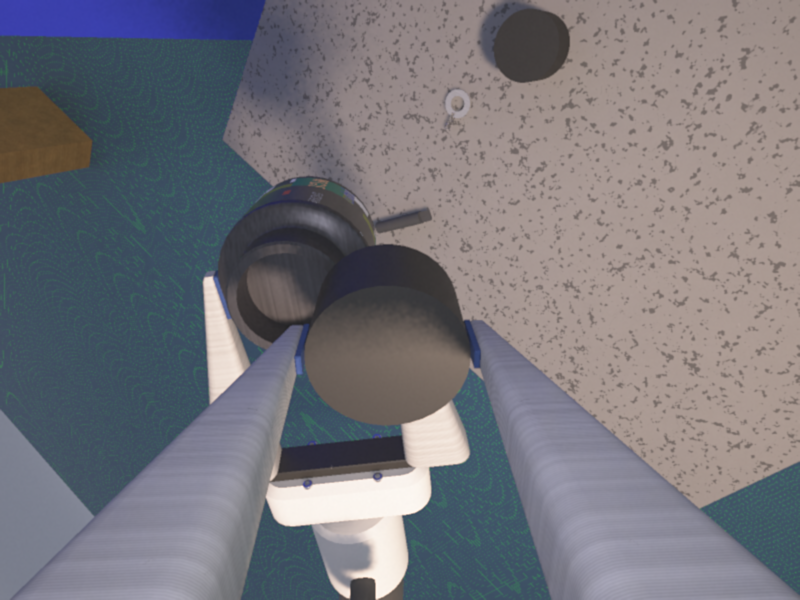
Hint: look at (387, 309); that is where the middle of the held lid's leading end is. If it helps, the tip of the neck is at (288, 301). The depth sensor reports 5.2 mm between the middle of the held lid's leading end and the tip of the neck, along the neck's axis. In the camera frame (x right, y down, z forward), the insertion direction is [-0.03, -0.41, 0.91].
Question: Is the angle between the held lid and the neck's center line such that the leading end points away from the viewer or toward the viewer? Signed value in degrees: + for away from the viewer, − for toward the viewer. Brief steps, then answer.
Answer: Leading end at (387, 309)
30 mm back along its center line: (387, 359)
If it were straight, that would be at (389, 355)
The difference has a component of 4.7 px away from the viewer
At about 3.12 px/mm, that's 4.7 / 3.12 = 1.5 mm
Its rear end leans asin(1.5 / 30) = 3° that way, so its leading end points toward the viewer
Final answer: -3
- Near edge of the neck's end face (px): (295, 245)
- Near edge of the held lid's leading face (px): (402, 245)
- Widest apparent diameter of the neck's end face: 122 px
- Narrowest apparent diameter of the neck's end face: 107 px
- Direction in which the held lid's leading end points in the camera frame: [-0.02, -0.45, 0.89]
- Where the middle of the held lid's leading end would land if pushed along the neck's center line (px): (387, 302)
